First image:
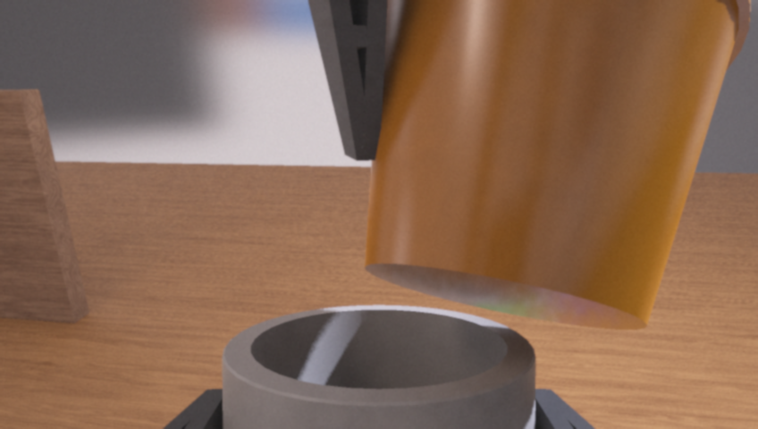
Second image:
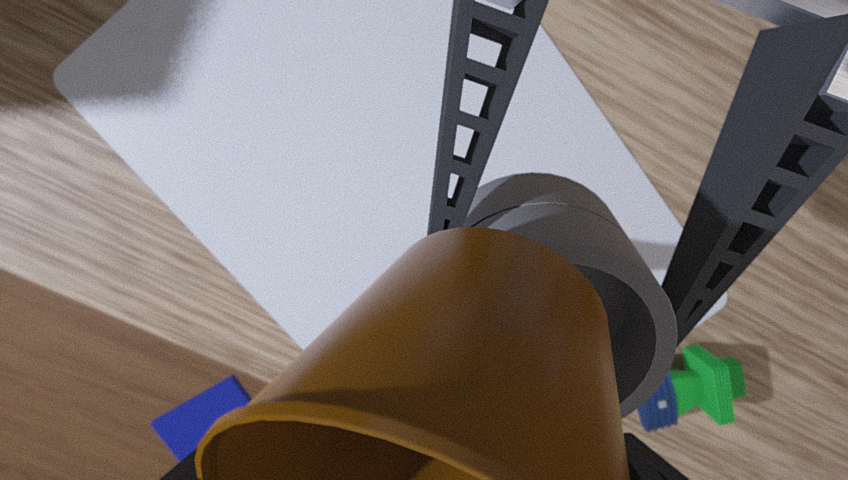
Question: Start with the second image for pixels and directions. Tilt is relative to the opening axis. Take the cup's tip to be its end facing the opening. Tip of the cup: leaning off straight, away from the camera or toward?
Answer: Toward

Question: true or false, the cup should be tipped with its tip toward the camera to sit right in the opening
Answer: false

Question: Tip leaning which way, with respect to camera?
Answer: Toward the camera.

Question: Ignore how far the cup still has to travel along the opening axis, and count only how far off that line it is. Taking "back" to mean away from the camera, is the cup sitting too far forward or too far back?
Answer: too far forward

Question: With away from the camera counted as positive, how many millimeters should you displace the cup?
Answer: 21.6 mm

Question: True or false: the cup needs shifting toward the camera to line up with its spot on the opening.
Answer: False

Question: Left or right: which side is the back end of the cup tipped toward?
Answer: Left

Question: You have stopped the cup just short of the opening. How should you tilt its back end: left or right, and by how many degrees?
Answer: Right, 19°

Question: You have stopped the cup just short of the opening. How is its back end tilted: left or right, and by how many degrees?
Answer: Left, 19°

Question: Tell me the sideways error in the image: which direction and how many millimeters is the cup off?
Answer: Left, 12.2 mm

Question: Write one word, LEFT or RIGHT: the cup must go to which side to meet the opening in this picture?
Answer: RIGHT

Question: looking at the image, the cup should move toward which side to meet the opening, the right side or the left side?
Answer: the right side
